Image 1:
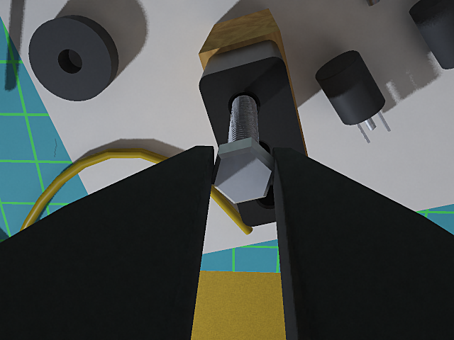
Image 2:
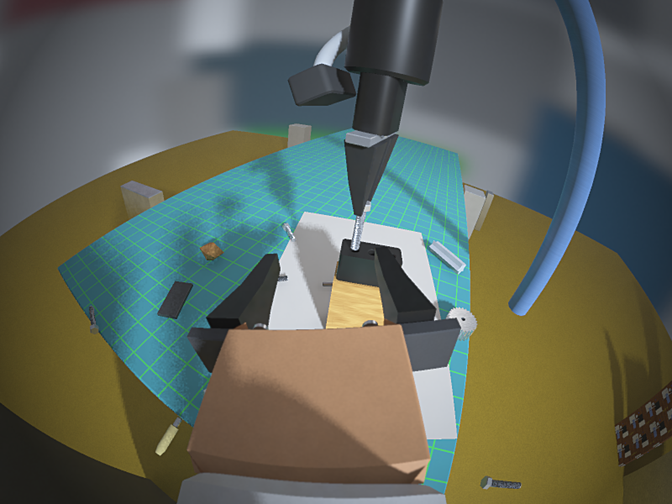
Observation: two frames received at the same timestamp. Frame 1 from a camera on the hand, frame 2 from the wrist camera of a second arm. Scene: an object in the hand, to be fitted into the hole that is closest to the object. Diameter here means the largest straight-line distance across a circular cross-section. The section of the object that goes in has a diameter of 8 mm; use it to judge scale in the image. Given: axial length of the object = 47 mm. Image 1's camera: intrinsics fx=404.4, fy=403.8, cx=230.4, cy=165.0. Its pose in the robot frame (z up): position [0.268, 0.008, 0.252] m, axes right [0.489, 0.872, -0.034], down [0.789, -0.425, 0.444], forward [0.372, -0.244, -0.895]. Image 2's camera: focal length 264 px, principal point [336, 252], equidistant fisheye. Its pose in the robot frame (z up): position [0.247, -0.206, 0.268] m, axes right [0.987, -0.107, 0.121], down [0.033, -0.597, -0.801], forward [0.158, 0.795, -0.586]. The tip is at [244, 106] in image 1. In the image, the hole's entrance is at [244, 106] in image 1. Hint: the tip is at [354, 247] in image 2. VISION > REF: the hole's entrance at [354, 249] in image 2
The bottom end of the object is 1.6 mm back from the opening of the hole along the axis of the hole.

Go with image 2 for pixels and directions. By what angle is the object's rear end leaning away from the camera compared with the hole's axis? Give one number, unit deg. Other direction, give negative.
0
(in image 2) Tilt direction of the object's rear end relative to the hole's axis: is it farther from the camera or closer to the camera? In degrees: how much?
0 deg
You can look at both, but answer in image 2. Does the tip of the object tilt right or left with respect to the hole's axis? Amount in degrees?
0 deg
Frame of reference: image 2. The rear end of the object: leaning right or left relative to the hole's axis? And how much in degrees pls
0 deg
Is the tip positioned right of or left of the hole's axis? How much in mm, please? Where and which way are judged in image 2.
0.3 mm left
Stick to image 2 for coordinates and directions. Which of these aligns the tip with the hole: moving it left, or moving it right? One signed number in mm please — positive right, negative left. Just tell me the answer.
0.3
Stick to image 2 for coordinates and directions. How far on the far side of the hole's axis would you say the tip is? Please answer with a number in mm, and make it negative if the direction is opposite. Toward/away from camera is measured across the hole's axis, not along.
0.1
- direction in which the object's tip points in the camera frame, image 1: [0.04, -0.45, 0.89]
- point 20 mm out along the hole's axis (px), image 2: [358, 231]
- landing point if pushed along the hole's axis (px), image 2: [354, 249]
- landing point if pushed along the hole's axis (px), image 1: [244, 105]
